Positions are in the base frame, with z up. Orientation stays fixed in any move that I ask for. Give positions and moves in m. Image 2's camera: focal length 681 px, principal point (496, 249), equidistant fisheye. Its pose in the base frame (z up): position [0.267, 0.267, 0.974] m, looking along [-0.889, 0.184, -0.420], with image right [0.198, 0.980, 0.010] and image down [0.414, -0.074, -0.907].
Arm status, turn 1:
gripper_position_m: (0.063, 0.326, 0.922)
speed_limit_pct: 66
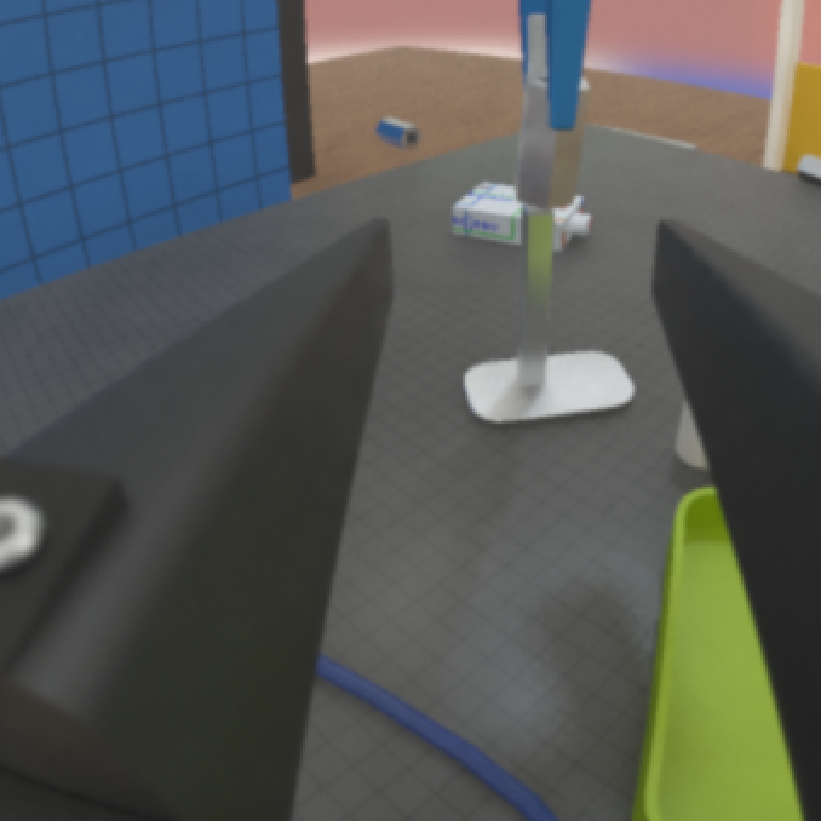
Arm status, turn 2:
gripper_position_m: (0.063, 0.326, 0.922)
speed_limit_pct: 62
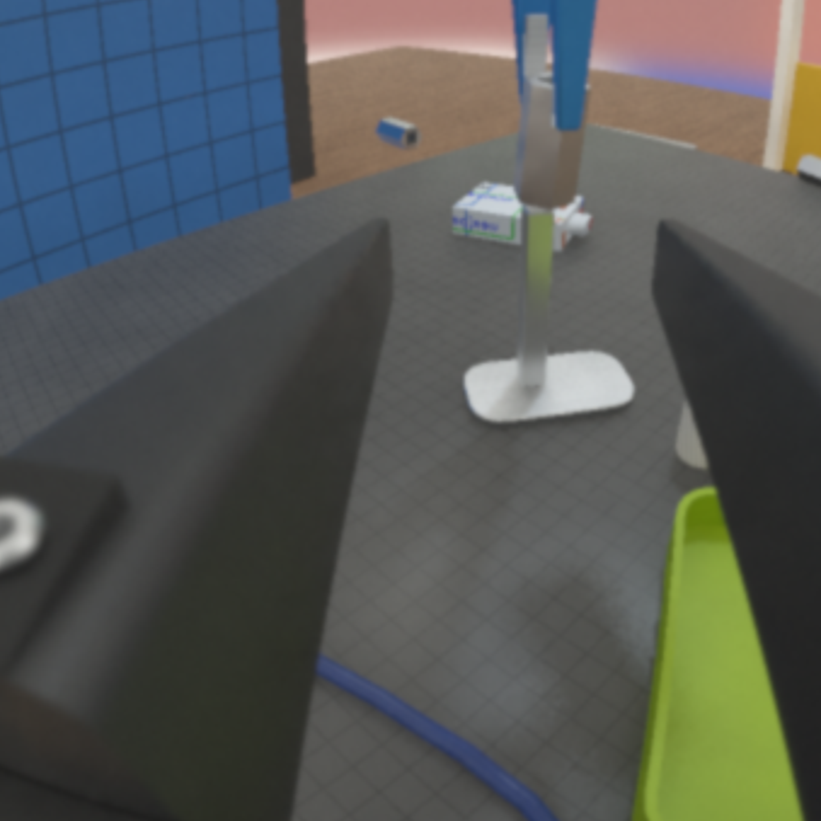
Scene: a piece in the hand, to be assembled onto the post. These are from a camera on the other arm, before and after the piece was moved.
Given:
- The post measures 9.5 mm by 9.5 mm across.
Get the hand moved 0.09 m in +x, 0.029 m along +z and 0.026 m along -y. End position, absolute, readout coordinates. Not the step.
(0.153, 0.300, 0.951)
